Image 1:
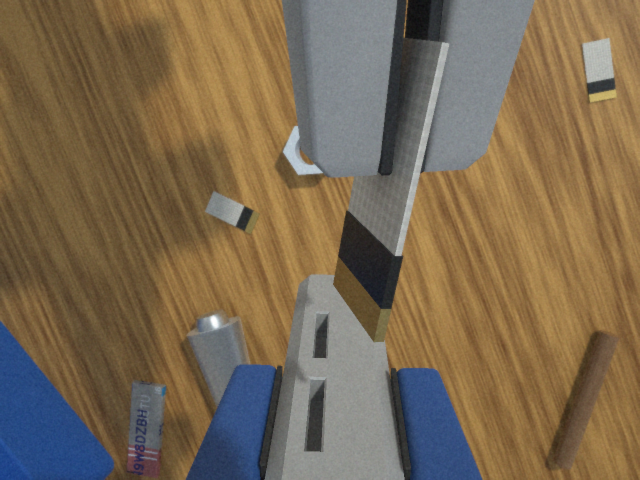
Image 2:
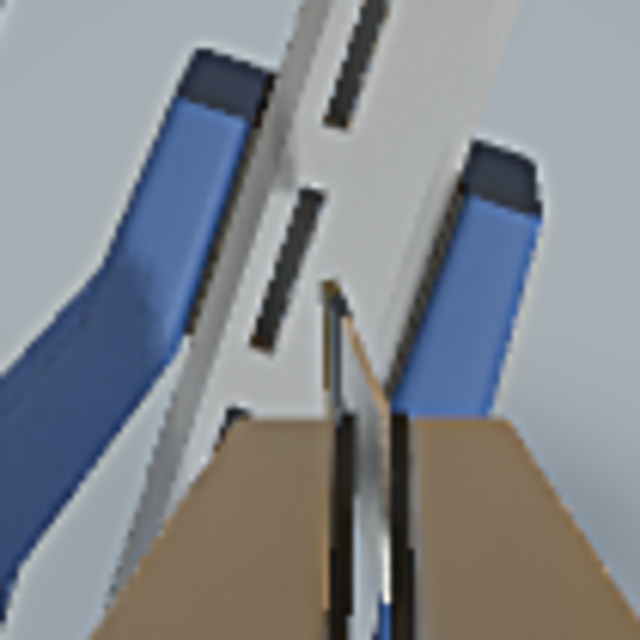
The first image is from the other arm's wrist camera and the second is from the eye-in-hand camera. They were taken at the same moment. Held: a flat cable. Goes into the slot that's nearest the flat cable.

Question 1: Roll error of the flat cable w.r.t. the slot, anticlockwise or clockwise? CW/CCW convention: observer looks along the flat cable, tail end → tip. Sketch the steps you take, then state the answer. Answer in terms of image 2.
Across its tip, its midline runs from [323, 364] to [339, 363]
Matched to the slot, that would run from [324, 361] to [339, 365]
So it's rolled about 20° anticlockwise
=> Anticlockwise

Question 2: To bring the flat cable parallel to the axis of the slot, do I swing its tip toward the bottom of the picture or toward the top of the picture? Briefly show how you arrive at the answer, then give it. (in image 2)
Tip at [331, 363]
20 mm back along its center line: [366, 454]
If it were straight, that would be at [324, 443]
The difference has a component of 12.5 px toward the bottom of the picture
At about 14.3 px/mm, that's 12.5 / 14.3 = 0.9 mm
Its tail end leans asin(0.9 / 20) = 3° that way, so its tip points toward the top of the picture
=> Down

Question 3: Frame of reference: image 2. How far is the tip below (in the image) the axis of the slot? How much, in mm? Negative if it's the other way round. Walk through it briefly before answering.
Tip at [331, 363], slot at [286, 269]
Gap along the axis ≈ 16.1 mm
Pushed straight in, it lands at [336, 310]
Its miss has a component of 40.8 px toward the bottom of the picture
Scale that way ≈ 12.09 px/mm
Offset = 40.8 / 12.09 = 3.4 mm
=> 3.4

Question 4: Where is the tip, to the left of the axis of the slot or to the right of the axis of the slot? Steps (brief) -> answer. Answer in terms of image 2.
Tip at [331, 363], slot at [286, 269]
Gap along the axis ≈ 16.1 mm
Pushed straight in, it lands at [336, 310]
Its miss has a component of 49.8 px to the right
Scale that way ≈ 12.41 px/mm
Offset = 49.8 / 12.41 = 4.0 mm
=> Right

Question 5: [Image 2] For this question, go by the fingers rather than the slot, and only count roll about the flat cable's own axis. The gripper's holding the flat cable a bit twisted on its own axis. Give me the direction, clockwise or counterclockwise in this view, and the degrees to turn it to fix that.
Clockwise, 2°

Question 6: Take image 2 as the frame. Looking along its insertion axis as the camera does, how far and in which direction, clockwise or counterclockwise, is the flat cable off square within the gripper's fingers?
It's 2° counterclockwise off square in the fingers.

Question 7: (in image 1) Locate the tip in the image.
[356, 310]

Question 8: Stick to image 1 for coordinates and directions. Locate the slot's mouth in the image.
[315, 410]

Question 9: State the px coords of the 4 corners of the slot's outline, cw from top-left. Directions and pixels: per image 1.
[310, 377], [324, 378], [321, 449], [303, 449]

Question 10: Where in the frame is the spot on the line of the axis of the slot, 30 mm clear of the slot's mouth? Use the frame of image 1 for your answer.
[314, 189]

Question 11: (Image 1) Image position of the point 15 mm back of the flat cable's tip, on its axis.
[380, 187]

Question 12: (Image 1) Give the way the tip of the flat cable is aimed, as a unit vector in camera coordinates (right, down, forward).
[-0.16, 0.92, 0.36]

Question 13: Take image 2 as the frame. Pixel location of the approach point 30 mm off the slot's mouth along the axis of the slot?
[268, 369]

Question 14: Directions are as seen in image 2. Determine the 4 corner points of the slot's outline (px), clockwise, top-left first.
[301, 184], [325, 192], [271, 353], [247, 345]

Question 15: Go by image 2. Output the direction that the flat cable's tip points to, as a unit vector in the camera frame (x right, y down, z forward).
[-0.12, -0.33, 0.93]

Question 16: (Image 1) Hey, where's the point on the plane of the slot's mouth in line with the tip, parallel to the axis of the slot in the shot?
[352, 421]

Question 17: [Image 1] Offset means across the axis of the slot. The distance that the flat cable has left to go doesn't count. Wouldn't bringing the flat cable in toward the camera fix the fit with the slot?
No

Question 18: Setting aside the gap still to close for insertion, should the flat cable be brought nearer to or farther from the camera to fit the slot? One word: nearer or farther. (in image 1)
farther
